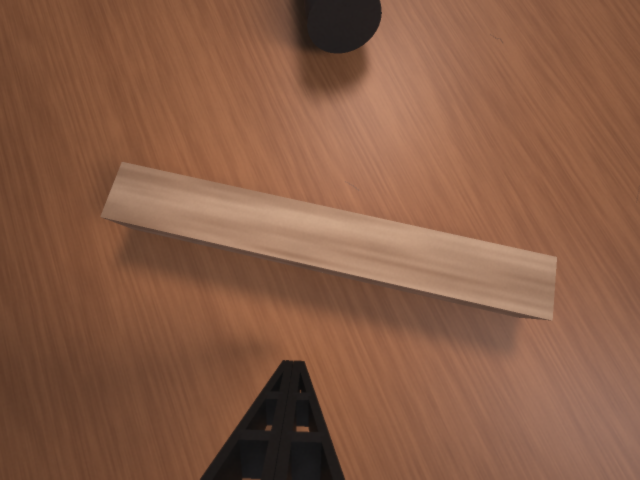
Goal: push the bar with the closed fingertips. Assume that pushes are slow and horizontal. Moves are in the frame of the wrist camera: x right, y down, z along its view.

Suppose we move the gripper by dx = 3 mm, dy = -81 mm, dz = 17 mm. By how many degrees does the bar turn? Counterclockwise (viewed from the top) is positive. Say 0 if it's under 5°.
-23

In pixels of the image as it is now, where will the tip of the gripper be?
(304, 173)

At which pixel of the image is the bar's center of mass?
(324, 241)

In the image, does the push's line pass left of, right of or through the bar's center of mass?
Left of it

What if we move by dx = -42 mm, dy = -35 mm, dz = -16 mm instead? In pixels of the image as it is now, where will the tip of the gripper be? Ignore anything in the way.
(165, 285)
